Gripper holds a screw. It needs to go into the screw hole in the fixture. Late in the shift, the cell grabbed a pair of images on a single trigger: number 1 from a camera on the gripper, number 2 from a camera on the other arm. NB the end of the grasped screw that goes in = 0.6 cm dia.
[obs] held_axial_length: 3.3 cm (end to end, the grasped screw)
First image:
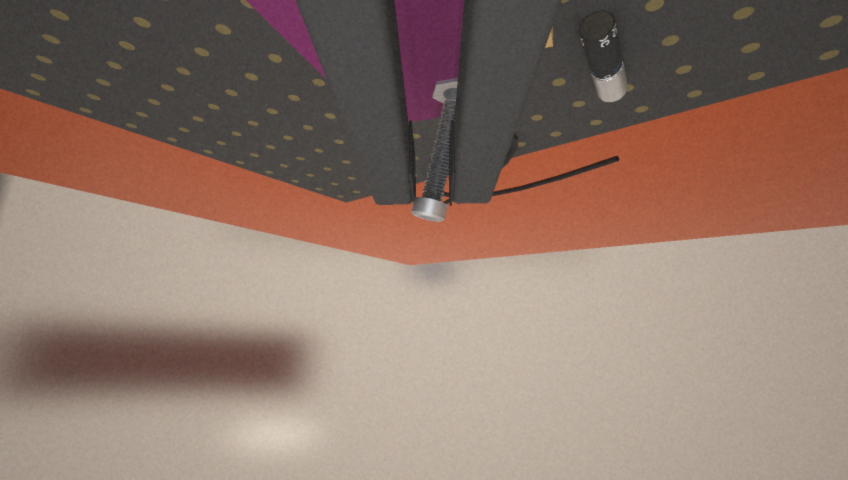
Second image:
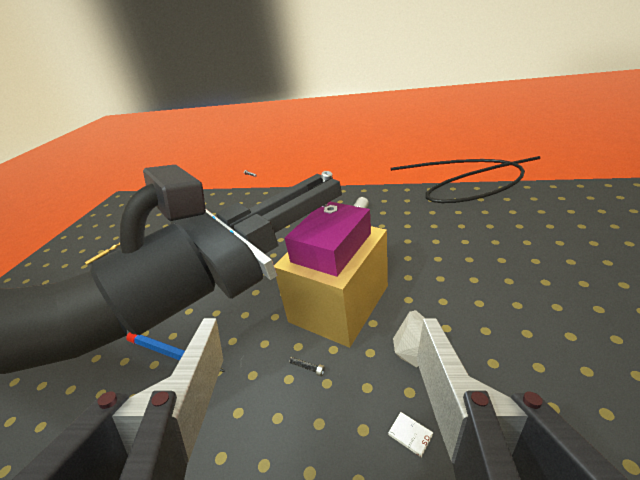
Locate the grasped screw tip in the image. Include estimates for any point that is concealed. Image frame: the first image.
(454, 103)
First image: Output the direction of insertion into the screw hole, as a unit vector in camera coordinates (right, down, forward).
[0.06, -0.97, 0.22]
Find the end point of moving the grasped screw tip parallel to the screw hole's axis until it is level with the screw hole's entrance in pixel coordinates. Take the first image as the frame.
(455, 80)
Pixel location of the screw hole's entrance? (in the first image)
(454, 94)
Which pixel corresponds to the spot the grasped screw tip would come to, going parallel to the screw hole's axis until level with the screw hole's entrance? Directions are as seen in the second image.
(324, 211)
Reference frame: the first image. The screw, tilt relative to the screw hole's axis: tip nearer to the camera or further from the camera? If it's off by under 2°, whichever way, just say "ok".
nearer
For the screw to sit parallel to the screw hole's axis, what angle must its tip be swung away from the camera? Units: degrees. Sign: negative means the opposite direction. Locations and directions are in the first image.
7.1
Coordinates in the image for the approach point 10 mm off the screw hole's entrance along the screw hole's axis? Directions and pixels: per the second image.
(329, 199)
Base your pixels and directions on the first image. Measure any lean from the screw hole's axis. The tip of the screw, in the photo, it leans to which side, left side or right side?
right
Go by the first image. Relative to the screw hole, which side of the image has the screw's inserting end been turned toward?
Right
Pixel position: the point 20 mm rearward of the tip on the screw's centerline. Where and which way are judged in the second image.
(325, 186)
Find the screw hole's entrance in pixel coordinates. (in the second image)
(330, 208)
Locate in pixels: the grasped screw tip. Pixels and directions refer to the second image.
(323, 205)
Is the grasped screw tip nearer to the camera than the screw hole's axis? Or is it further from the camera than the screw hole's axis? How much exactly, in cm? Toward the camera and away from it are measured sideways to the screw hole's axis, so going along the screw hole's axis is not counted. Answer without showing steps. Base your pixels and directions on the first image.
0.70 cm nearer
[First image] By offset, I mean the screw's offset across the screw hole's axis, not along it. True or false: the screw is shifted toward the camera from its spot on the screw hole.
True
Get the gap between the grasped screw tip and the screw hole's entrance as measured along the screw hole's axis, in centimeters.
0.72
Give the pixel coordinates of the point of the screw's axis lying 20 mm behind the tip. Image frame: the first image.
(438, 172)
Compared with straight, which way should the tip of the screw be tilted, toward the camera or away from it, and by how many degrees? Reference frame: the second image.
Toward the camera, 4.1°
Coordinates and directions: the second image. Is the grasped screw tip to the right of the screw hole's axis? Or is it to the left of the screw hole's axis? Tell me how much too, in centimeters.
0.57 cm left
